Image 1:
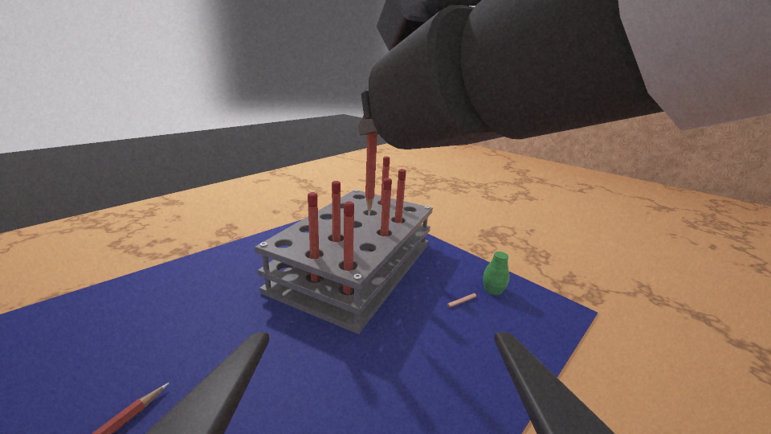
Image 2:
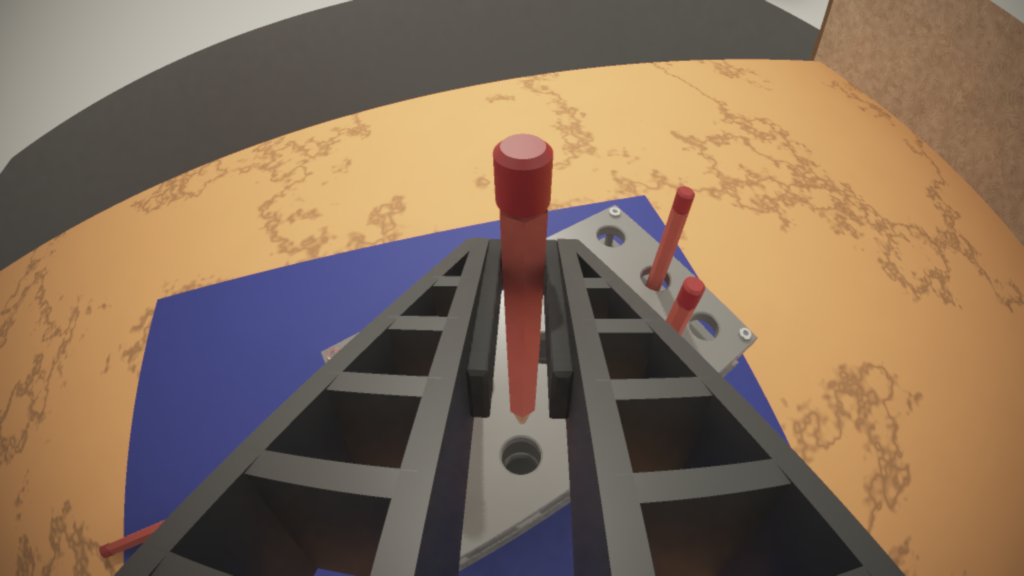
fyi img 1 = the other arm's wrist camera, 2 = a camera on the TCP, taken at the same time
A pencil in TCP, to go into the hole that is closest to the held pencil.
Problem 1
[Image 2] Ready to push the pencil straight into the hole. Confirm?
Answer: Yes. It's lined up and straight, so slide it straight in.
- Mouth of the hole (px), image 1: (368, 247)
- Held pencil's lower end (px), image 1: (369, 215)
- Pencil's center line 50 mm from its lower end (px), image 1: (371, 160)
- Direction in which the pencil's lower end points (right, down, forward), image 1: [-0.06, 0.90, 0.42]
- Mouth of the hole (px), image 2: (521, 455)
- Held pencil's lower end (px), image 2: (522, 425)
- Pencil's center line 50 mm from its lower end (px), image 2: (522, 348)
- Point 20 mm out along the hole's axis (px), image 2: (521, 439)
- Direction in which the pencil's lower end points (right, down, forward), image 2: [0.00, 0.62, 0.79]
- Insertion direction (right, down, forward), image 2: [0.00, 0.62, 0.79]
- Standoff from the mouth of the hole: 31.4 mm
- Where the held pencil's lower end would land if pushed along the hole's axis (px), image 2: (521, 452)
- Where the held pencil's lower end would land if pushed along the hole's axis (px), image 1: (367, 246)

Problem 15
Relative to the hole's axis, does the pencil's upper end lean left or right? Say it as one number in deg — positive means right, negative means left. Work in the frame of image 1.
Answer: 0.0

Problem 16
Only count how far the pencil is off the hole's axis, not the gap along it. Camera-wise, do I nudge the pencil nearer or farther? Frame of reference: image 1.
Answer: nearer

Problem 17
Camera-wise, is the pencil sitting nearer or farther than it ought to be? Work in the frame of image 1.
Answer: farther
